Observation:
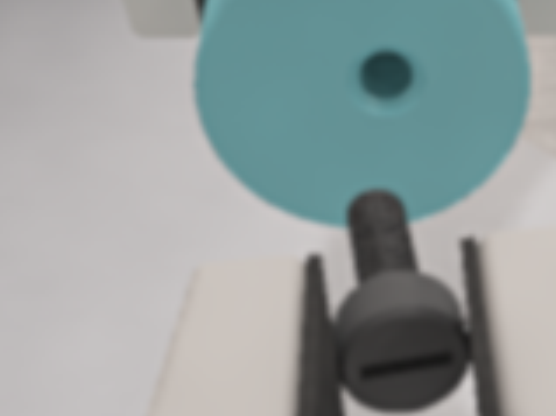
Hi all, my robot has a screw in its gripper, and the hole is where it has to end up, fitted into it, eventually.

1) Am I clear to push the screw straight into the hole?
No. Tilt the screw's back end 5° left, pivoting on its leading end. Shift the screw 2 mm right. Then slide it straight in.

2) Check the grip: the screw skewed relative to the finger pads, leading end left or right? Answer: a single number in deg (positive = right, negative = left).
-5
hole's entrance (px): (386, 80)
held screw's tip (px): (375, 212)
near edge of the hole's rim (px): (385, 56)
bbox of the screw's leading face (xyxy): [345, 187, 404, 237]
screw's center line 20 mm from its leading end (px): (400, 334)
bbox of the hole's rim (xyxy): [358, 56, 414, 105]
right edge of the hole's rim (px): (414, 79)
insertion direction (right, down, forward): [-0.11, -0.48, 0.87]
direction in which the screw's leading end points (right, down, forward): [-0.20, -0.46, 0.86]
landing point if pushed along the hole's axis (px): (371, 77)
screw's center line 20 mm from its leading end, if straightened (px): (378, 337)
